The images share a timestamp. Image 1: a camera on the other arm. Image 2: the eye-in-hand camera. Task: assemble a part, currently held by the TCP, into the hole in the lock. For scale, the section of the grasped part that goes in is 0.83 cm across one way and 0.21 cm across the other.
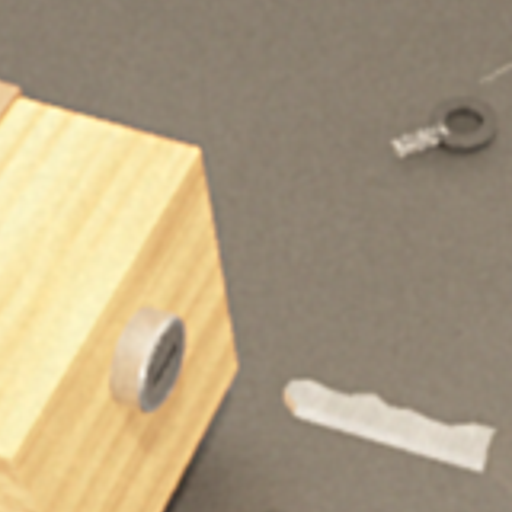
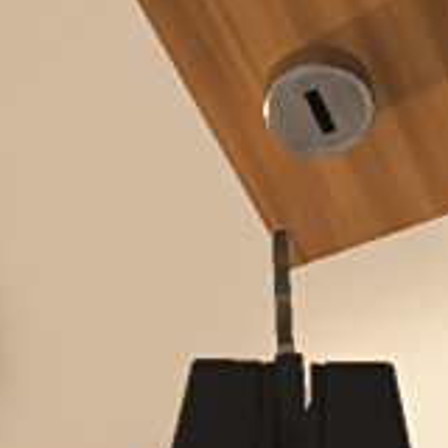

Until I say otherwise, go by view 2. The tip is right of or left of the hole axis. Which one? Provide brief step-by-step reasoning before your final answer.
Tip at (279, 233), hole at (320, 111)
Gap along the axis ≈ 24.0 mm
Pushed straight in, it lands at (273, 139)
Its miss has a component of 48.6 px left
Scale that way ≈ 6.31 px/mm
Offset = 48.6 / 6.31 = 7.7 mm
Answer: Left

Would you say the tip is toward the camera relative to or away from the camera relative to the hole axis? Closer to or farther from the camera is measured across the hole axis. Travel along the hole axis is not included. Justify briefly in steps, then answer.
View 2: tip at (279, 233), hole at (320, 111)
View 1: tip at (287, 390), hole at (165, 365)
Let g be the gap along the axis, d the offset away from view 2's camera, and s the offset to the right in view 2
s ≈ -7.7 mm
In view 2 it looks 16.6 mm out along the axis: 0.55 g + 0.84 d + 0.03 s = 16.6
In view 1 it looks 19.5 mm out along the axis: 0.94 g - 0.26 d + 0.24 s = 19.5
Solving: g = 23.9 mm, d = 4.4 mm
Answer: Away

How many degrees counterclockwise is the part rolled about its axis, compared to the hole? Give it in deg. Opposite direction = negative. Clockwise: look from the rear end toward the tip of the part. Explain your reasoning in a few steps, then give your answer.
Across its tip, its midline runs from (271, 233) to (286, 233)
Matched to the hole, that would run from (272, 236) to (285, 231)
So it's rolled about 24° clockwise
Answer: -24

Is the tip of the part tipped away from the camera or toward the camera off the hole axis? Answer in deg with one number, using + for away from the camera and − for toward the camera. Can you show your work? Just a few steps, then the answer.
Tip at (279, 233)
30 mm back along its center line: (286, 376)
If it were straight, that would be at (287, 385)
The difference has a component of 9.2 px toward the camera
At about 5.6 px/mm, that's 9.2 / 5.6 = 1.6 mm
Its rear end leans asin(1.6 / 30) = 3° that way, so its tip points away from the camera
Answer: 3
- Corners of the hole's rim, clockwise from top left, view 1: (175, 342), (177, 349), (154, 389), (152, 381)
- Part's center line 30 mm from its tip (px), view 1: (473, 445)
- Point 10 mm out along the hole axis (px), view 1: (217, 383)
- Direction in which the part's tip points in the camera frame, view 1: [-0.93, -0.28, 0.25]
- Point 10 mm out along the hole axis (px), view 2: (324, 147)
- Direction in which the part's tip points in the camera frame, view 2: [-0.05, -0.60, 0.80]
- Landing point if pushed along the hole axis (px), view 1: (152, 344)
